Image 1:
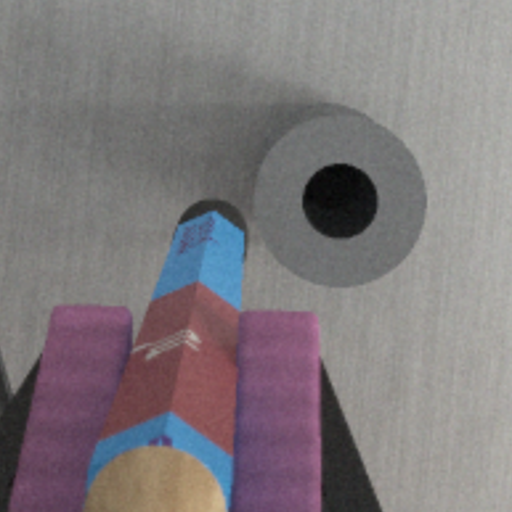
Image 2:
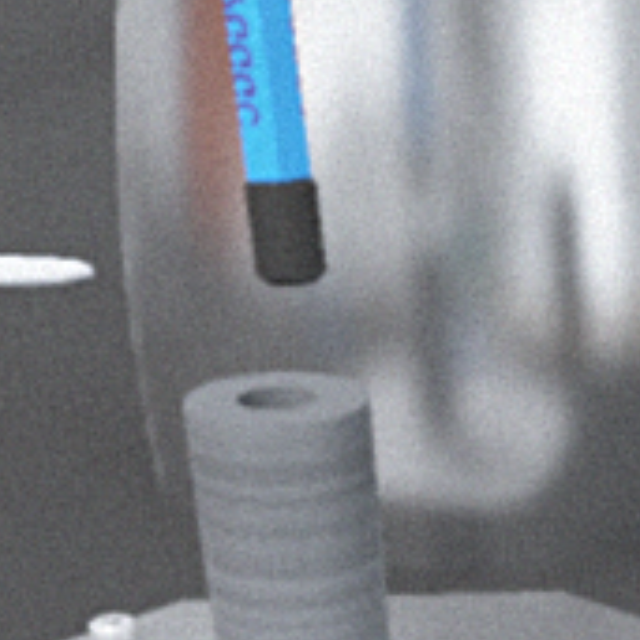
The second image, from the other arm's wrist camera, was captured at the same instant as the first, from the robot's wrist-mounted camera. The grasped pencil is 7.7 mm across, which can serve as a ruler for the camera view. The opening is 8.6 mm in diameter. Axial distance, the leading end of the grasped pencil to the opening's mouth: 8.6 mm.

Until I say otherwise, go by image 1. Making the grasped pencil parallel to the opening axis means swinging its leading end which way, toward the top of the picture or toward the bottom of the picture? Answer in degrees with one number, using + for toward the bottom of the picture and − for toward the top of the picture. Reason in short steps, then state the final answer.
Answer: Leading end at (212, 233)
50 mm back along its center line: (194, 323)
If it were straight, that would be at (187, 309)
The difference has a component of 14.4 px toward the bottom of the picture
At about 13.21 px/mm, that's 14.4 / 13.21 = 1.1 mm
Its tail end leans asin(1.1 / 50) = 1° that way, so its leading end points toward the top of the picture
Answer: 1

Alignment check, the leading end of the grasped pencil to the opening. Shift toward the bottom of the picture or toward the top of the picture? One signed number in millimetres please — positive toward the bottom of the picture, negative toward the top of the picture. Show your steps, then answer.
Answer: Leading end at (212, 233), opening at (340, 201)
Gap along the axis ≈ 8.6 mm
Pushed straight in, it lands at (215, 224)
Its miss has a component of 23.4 px toward the bottom of the picture
Scale that way ≈ 8.84 px/mm
Offset = 23.4 / 8.84 = 2.6 mm
Answer: -2.6

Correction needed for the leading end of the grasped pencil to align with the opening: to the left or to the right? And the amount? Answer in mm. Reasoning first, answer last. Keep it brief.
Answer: Leading end at (212, 233), opening at (340, 201)
Gap along the axis ≈ 8.6 mm
Pushed straight in, it lands at (215, 224)
Its miss has a component of 125.2 px to the left
Scale that way ≈ 8.86 px/mm
Offset = 125.2 / 8.86 = 14.1 mm
Answer: 14.1 mm right
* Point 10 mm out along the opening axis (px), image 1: (344, 210)
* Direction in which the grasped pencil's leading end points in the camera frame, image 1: [-0.01, 0.00, 1.00]
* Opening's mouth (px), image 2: (277, 398)
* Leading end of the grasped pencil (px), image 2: (292, 280)
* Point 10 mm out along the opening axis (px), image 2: (266, 300)
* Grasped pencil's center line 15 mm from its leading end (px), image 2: (273, 131)
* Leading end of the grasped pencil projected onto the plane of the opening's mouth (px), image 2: (300, 360)

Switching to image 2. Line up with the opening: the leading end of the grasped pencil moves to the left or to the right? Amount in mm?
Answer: 2.9 mm left

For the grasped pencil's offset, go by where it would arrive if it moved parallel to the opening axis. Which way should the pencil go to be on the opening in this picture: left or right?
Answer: left
